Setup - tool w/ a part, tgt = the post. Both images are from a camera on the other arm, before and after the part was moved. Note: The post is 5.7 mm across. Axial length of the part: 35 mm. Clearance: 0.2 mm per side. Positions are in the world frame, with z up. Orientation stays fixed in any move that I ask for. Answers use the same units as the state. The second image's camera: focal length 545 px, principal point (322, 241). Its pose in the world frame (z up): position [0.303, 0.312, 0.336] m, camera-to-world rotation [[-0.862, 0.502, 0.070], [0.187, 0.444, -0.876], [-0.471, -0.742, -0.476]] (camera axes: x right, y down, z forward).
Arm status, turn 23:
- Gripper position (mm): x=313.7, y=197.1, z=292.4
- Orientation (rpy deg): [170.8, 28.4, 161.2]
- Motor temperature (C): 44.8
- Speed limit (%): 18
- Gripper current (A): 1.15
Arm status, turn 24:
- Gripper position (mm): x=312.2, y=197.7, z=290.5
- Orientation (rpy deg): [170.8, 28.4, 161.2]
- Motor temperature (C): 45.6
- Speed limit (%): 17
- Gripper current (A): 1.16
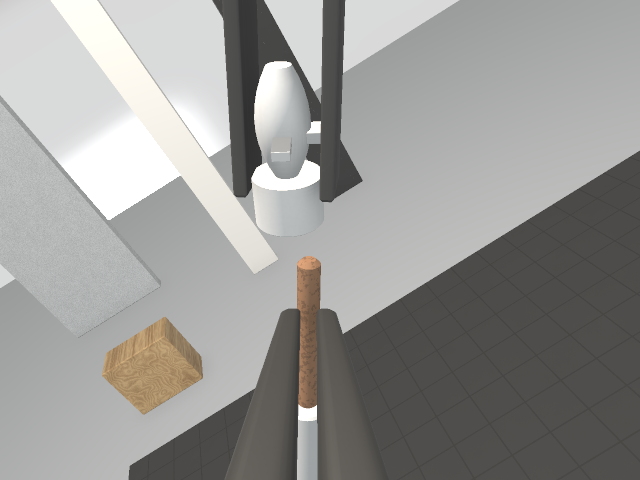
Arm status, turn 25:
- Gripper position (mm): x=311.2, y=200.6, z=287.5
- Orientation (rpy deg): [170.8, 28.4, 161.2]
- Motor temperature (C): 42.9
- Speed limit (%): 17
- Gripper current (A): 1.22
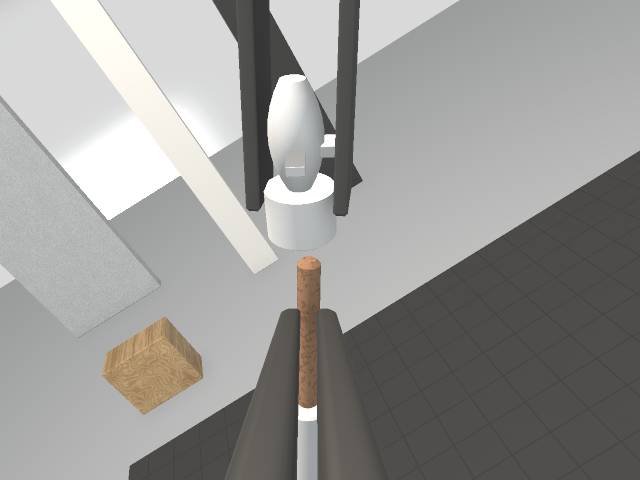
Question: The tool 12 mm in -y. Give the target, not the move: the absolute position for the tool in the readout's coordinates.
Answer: x=311.2, y=188.6, z=287.5
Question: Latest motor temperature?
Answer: 42.9 C
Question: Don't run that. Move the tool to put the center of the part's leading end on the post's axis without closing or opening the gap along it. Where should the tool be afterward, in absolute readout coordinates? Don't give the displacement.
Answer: x=309.7, y=200.0, z=286.7
